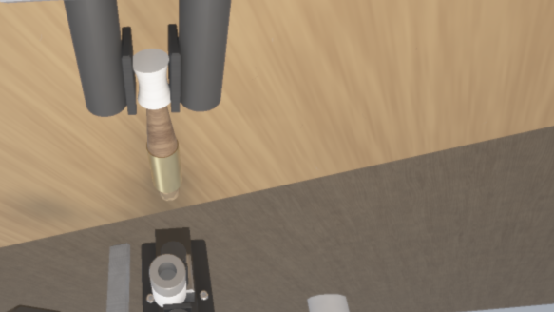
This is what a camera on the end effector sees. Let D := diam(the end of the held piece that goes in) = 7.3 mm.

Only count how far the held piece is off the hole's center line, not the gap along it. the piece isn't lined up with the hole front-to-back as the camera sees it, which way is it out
back, away from the camera
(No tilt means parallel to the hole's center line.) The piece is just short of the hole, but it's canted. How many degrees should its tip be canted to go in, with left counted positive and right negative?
+2°
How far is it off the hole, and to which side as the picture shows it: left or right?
4.0 mm to the right
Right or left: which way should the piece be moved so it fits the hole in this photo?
left
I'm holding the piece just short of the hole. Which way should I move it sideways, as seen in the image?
Left.
